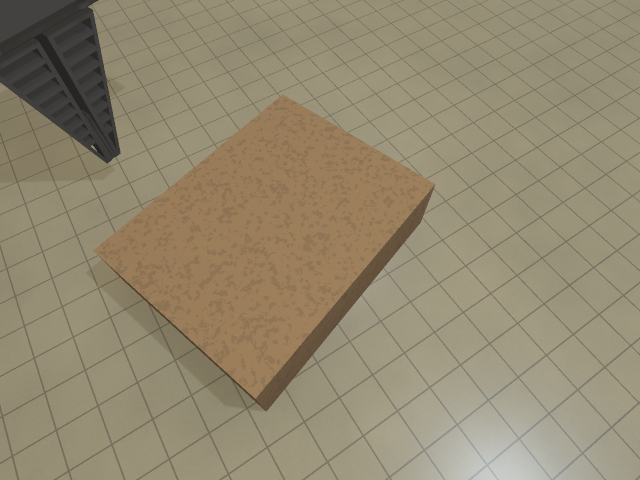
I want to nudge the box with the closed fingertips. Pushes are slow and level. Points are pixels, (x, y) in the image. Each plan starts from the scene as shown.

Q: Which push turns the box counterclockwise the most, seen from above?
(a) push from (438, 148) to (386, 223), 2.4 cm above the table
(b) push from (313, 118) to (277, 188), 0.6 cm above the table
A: (b)
